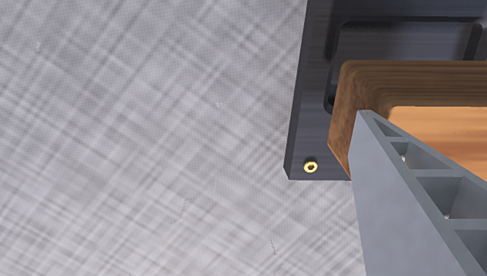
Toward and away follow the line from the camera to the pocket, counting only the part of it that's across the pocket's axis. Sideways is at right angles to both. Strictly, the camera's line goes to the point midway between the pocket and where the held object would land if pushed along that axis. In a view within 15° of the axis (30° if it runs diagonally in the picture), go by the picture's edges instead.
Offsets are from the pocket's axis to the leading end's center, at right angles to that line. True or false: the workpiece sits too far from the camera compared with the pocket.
False
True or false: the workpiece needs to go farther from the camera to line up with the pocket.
True
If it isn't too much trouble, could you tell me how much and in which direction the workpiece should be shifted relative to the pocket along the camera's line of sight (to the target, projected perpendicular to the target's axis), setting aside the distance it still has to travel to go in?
2.5 mm away from the camera
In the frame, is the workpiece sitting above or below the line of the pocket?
Below
